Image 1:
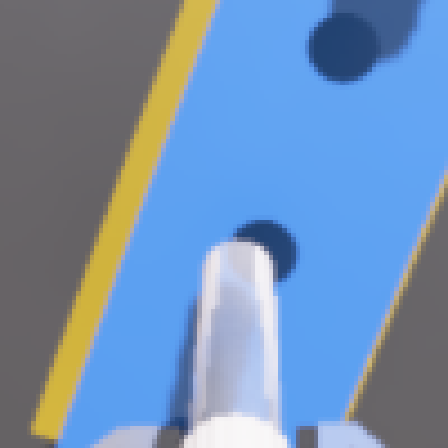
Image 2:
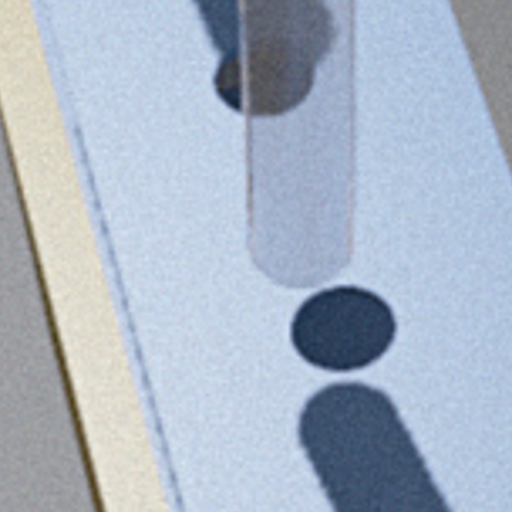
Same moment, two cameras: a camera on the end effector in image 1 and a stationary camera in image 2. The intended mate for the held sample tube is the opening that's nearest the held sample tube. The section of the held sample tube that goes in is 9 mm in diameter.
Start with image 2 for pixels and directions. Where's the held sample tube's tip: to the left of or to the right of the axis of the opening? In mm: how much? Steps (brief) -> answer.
Tip at x=301, y=249, opening at x=343, y=328
Gap along the axis ≈ 13.5 mm
Pushed straight in, it lands at x=312, y=340
Its miss has a component of 31.6 px to the left
Scale that way ≈ 11.36 px/mm
Offset = 31.6 / 11.36 = 2.8 mm
=> left, 2.8 mm

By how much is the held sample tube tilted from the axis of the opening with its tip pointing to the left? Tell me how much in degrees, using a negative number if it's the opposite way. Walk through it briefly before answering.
Tip at x=301, y=249
30 mm back along its center line: x=298, y=33
If it were straight, that would be at x=273, y=24
The difference has a component of 24.2 px to the right
At about 12.76 px/mm, that's 24.2 / 12.76 = 1.9 mm
Its rear end leans asin(1.9 / 30) = 4° that way, so its tip points to the left
=> 4

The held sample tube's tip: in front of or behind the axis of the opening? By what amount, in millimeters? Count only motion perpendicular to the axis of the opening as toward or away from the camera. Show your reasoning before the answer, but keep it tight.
Image 2: tip at x=301, y=249, opening at x=343, y=328
Image 1: tip at x=237, y=272, opening at x=262, y=253
Let g be the gap along the axis, d the offset away from image 2's camera, and s the offset to the right in image 2
s ≈ -2.8 mm
In image 2 it looks 7.1 mm out along the axis: 0.58 g + 0.82 d + 0.01 s = 7.1
In image 1 it looks 2.7 mm out along the axis: 0.22 g - 0.9 d + 0.37 s = 2.7
Solving: g = 13.5 mm, d = -0.9 mm
=> in front, 0.9 mm
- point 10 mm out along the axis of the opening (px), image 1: x=260, y=270
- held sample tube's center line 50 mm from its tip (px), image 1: x=235, y=422
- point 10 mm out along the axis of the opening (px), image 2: x=335, y=261
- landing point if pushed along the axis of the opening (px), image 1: x=241, y=249

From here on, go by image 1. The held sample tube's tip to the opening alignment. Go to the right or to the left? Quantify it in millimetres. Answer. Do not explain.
right, 2.8 mm

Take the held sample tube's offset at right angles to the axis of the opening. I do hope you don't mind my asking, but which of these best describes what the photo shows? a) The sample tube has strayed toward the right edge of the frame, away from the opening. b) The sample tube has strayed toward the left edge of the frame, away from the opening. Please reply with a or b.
b
